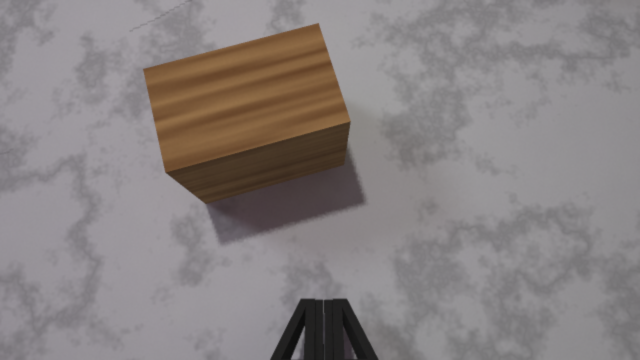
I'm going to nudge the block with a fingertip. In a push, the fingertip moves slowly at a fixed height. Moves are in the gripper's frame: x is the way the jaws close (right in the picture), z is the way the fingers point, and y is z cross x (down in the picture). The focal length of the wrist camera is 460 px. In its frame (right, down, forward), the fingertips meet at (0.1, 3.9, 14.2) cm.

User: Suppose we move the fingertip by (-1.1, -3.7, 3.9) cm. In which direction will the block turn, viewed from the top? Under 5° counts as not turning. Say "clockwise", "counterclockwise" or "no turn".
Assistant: counterclockwise

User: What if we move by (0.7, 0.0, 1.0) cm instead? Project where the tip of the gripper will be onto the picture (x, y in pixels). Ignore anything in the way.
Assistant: (346, 281)
